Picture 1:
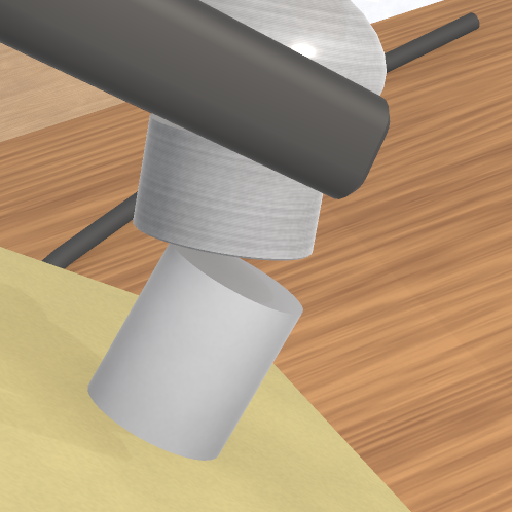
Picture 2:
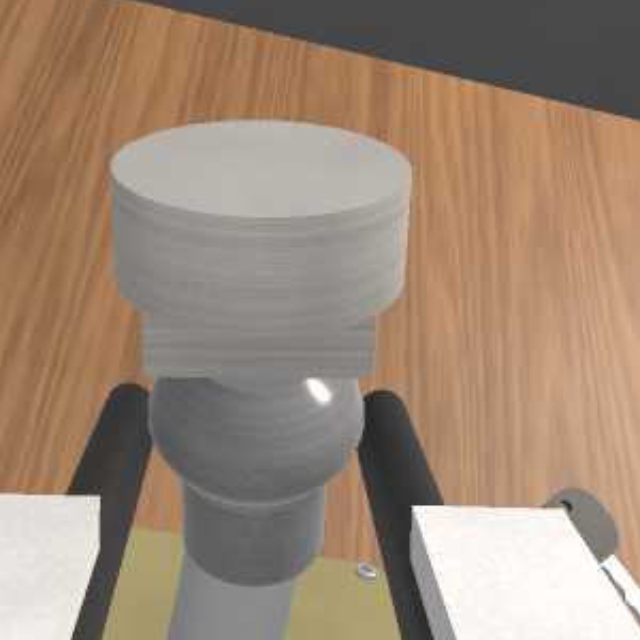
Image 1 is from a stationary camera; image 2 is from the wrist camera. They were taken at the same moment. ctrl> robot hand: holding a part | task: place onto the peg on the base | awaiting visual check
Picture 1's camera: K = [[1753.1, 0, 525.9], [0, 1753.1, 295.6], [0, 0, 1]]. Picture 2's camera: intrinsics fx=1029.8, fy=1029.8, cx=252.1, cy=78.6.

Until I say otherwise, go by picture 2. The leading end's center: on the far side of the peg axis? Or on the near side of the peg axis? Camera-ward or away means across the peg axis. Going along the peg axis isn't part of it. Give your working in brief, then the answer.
Picture 2: leading end at (253, 531), peg at (245, 539)
Picture 1: leading end at (223, 238), peg at (238, 274)
Let g be the gap along the axis, d the offset away from picture 2's camera, and s the offset to the right in picture 2
s ≈ 1.0 mm
In picture 2 it looks 1.5 mm out along the axis: 0.9 g + 0.44 d = 1.5
In picture 1 it looks -4.5 mm across the axis (right is positive): 0.9 d + 0.44 s = -4.5
Solving: g = 4.4 mm, d = -5.5 mm
So: Near side
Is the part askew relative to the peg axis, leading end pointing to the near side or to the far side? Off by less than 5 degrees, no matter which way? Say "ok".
Far side
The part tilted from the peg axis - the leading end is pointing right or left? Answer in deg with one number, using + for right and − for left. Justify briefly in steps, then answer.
Leading end at (253, 531)
50 mm back along its center line: (258, 293)
If it were straight, that would be at (308, 268)
The difference has a component of 41.7 px left
At about 5.71 px/mm, that's 41.7 / 5.71 = 7.3 mm
Its rear end leans asin(7.3 / 50) = 8° that way, so its leading end points right
So: +8
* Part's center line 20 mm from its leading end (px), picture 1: (246, 103)
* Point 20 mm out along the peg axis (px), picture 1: (304, 159)
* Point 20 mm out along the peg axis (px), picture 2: (267, 437)
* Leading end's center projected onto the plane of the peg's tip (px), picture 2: (248, 554)
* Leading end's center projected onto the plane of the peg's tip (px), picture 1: (208, 263)
